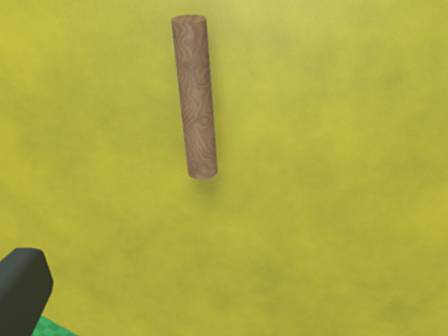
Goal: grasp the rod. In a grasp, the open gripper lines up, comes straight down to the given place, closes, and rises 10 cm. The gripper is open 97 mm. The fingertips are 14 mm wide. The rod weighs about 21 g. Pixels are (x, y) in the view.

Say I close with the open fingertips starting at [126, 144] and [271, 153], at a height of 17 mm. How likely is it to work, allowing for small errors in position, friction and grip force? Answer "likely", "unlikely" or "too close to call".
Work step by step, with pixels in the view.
Way in: clear.
The fingers overlap it by 4 mm from their tips.
They meet a corner or a slope.
That's too steep for friction to hold.
Answer: unlikely
